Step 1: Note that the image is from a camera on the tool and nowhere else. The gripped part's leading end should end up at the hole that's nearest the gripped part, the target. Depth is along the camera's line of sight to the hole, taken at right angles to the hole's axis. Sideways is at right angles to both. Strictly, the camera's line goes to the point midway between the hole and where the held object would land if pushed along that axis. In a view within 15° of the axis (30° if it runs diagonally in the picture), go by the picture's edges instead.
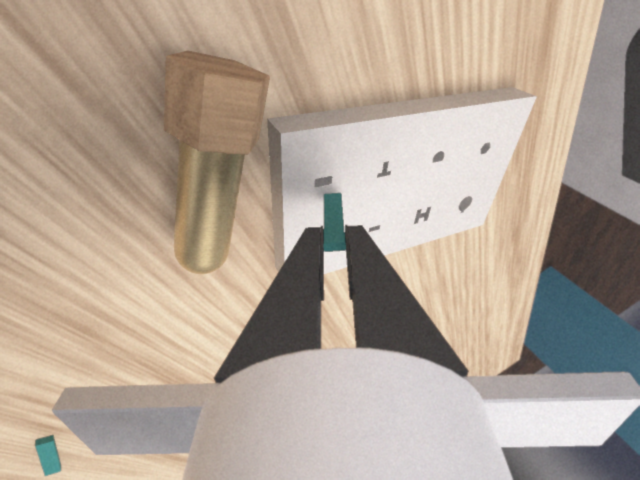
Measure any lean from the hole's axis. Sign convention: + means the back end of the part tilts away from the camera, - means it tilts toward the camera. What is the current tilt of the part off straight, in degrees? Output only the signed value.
-19
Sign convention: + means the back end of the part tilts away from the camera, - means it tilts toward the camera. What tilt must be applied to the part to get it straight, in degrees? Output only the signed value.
+19
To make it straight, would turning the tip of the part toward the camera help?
Yes
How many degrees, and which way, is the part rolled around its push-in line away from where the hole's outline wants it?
7° counterclockwise.
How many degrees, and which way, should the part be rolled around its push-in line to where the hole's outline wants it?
7° clockwise.
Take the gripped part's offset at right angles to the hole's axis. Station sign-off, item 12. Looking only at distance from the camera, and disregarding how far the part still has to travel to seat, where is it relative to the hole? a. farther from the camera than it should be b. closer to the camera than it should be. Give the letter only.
a
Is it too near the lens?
No
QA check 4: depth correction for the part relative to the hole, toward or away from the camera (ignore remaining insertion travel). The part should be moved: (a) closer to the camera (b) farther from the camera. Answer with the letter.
a
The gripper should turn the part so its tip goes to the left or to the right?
So the tip goes to the left.
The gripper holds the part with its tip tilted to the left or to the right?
The tip is tilted to the right.
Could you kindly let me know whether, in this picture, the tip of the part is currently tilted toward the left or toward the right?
The tip is tilted toward the right.
